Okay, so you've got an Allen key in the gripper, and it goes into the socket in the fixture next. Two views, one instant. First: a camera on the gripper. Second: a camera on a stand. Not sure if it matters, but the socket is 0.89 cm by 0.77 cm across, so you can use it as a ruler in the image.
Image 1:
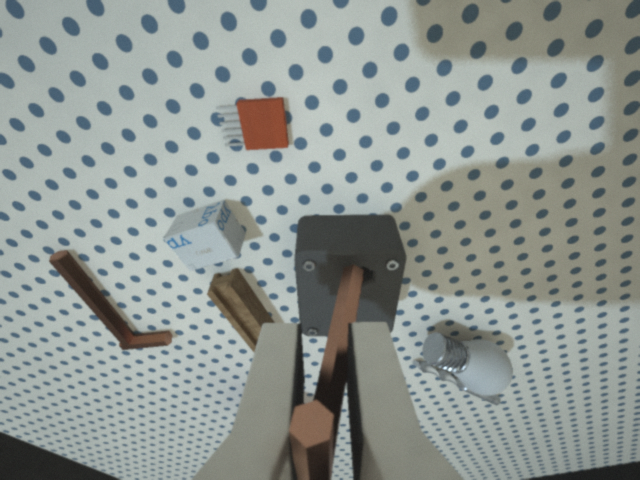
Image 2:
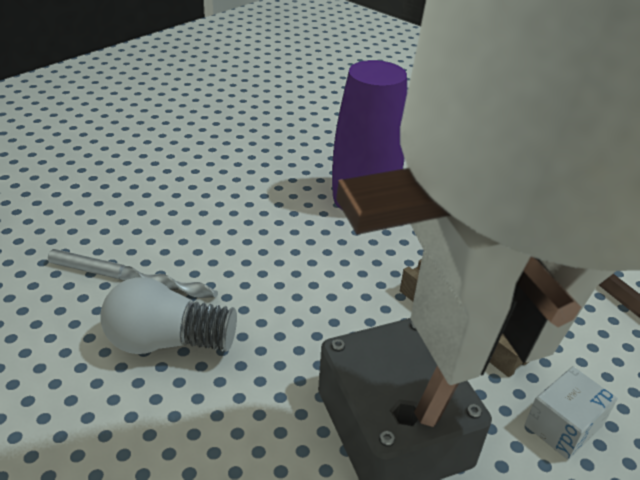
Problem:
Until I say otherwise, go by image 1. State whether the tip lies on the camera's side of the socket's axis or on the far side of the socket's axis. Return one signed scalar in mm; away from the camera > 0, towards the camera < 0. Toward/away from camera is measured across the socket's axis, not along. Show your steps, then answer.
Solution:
Image 1: tip at (353, 272), socket at (362, 276)
Image 2: tip at (426, 417), socket at (407, 412)
Let g be the gap along the axis, d the offset away from image 1's camera, and s the offset to the right in image 1
s ≈ -3.2 mm
In image 1 it looks -2.2 mm out along the axis: 0.7 g + 0.71 d + 0.01 s = -2.2
In image 2 it looks 6.0 mm across the axis (right is positive): -0.71 d - 0.71 s = 6.0
Solving: g = 2.2 mm, d = -5.3 mm
Answer: -5.3
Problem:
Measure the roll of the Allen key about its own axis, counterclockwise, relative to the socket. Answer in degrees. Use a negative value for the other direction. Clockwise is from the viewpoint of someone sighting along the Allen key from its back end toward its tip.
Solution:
0
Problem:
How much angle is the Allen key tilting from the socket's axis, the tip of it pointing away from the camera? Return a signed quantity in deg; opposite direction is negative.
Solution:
2
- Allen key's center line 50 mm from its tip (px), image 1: (327, 405)
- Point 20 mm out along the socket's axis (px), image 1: (368, 318)
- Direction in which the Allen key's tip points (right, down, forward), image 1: [0.21, -0.59, 0.78]
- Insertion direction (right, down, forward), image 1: [0.00, -0.61, 0.79]
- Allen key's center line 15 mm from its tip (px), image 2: (443, 384)
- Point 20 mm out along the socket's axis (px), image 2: (415, 371)
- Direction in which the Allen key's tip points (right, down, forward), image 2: [-0.24, 0.80, 0.55]
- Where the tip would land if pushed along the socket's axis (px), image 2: (425, 421)
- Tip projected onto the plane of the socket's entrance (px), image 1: (352, 267)
